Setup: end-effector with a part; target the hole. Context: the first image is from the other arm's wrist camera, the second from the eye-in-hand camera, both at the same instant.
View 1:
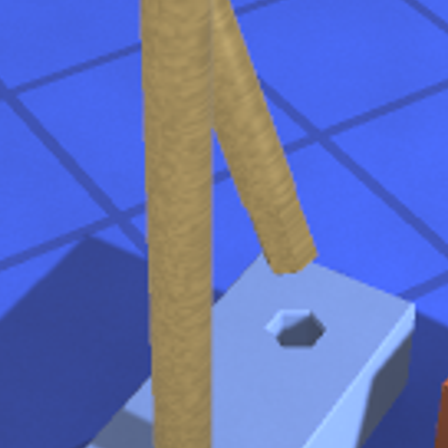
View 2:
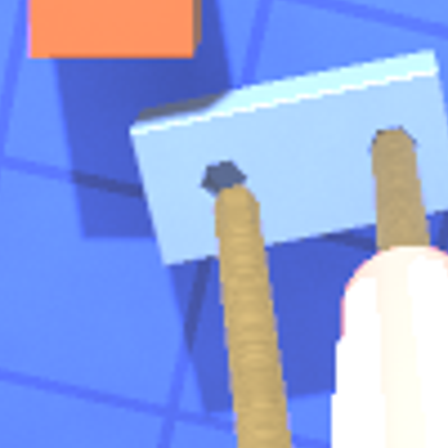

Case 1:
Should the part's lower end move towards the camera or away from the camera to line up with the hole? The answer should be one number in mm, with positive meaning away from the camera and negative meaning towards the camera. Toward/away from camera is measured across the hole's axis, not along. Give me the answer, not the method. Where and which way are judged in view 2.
1.8

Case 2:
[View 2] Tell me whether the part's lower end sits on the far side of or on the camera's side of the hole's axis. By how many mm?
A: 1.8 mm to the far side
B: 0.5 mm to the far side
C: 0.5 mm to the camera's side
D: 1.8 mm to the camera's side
D

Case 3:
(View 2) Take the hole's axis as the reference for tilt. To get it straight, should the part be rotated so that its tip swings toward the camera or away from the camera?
Away from the camera

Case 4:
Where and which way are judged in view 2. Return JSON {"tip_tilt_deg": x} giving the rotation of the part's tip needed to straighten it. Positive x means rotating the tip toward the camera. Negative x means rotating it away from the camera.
{"tip_tilt_deg": -17}

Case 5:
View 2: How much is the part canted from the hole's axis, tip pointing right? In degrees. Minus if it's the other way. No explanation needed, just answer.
-11

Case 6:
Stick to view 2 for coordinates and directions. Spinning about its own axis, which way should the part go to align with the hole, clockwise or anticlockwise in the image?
It should go anticlockwise.

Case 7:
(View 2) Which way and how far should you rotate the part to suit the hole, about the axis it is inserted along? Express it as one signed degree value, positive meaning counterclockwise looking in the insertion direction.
+10°

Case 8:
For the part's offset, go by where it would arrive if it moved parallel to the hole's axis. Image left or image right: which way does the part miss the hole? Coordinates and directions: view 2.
Image right

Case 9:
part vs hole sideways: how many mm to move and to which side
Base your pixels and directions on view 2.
2.3 mm, left
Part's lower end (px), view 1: (293, 260)
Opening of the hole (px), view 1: (295, 328)
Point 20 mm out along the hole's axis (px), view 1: (301, 210)
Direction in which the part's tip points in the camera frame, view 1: [0.30, 0.82, 0.49]
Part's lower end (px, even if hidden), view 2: (235, 201)
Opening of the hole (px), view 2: (224, 183)
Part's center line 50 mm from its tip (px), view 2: (263, 433)
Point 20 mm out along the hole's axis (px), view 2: (215, 220)
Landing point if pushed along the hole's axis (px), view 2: (241, 175)
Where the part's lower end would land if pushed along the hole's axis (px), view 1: (289, 343)

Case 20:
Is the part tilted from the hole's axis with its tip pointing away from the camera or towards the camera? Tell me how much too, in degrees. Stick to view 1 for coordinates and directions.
Towards, 7°

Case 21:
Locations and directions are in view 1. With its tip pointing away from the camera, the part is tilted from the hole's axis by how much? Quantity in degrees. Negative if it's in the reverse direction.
-7
